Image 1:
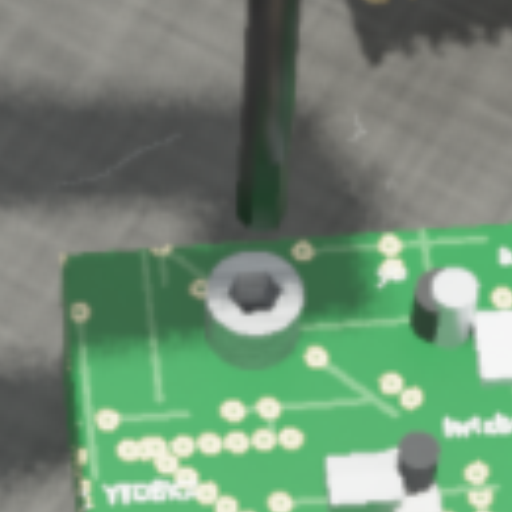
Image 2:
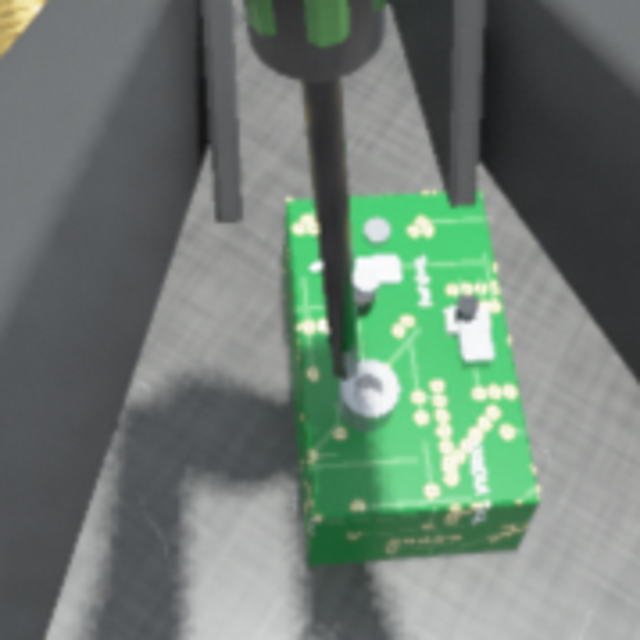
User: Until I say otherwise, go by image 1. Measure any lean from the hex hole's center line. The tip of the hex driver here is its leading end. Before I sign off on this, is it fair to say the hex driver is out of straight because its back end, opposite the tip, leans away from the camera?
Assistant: Yes
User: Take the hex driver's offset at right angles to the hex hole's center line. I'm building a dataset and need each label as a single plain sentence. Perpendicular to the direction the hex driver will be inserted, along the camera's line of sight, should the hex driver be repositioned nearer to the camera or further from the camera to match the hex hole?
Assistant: It should be repositioned nearer to the camera.
